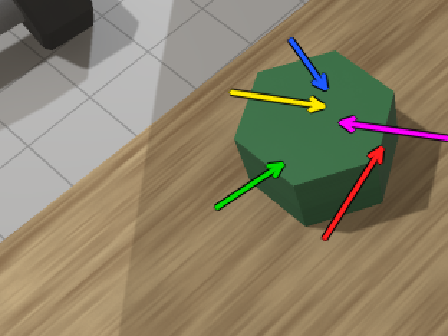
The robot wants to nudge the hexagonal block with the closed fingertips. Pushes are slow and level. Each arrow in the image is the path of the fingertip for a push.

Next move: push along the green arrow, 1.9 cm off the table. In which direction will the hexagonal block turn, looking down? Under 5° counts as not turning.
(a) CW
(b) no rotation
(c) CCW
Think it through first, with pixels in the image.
The push goes from (216, 207) to (281, 164).
In the image, it goes mostly right.
The center of mass is at (320, 138).
The push's line passes through the center of mass.
Pushing right, through the center of mass, slides it with almost no turn.
Answer: b
